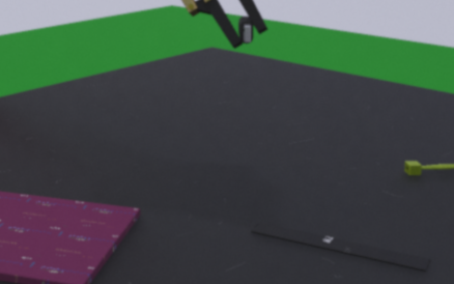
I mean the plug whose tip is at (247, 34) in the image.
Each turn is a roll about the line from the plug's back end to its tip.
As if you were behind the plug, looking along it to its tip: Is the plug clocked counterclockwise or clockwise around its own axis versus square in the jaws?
Counterclockwise
